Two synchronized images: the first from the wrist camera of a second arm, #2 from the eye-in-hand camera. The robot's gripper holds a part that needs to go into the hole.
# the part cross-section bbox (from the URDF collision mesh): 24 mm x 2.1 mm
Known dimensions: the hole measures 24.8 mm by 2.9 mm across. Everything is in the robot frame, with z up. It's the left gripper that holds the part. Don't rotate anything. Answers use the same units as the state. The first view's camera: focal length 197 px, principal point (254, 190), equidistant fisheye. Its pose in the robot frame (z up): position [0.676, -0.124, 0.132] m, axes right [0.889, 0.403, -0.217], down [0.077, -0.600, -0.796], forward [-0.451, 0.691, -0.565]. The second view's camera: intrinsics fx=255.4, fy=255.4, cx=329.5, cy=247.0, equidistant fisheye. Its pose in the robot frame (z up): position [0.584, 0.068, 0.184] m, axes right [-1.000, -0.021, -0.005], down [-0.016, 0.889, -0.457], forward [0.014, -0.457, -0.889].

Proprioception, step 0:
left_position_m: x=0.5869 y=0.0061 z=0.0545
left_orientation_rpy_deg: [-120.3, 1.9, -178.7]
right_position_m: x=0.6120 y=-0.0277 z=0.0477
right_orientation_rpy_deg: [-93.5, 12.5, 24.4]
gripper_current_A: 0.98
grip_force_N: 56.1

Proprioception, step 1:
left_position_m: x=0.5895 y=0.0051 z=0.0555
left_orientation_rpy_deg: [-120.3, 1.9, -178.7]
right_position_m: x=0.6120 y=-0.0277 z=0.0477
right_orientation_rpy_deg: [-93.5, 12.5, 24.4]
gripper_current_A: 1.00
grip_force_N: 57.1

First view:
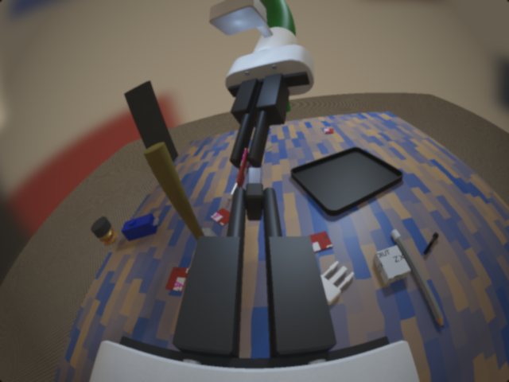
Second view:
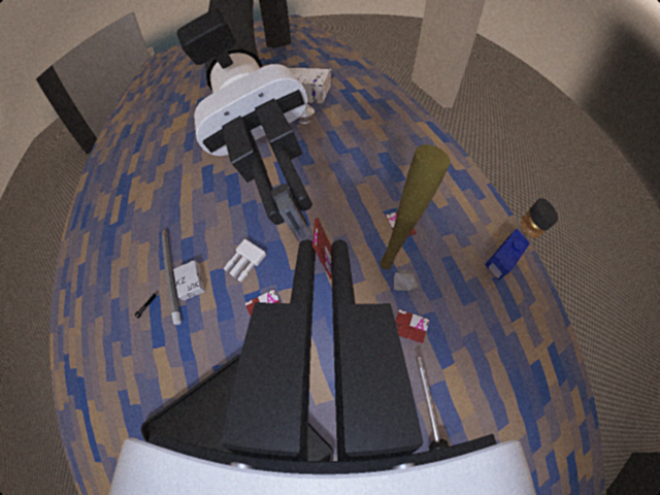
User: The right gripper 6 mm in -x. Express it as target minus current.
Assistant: x=-0.0060 y=0.0000 z=0.0000
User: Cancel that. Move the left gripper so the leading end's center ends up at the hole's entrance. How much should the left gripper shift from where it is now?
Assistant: x=0.0168 y=-0.0006 z=0.0077
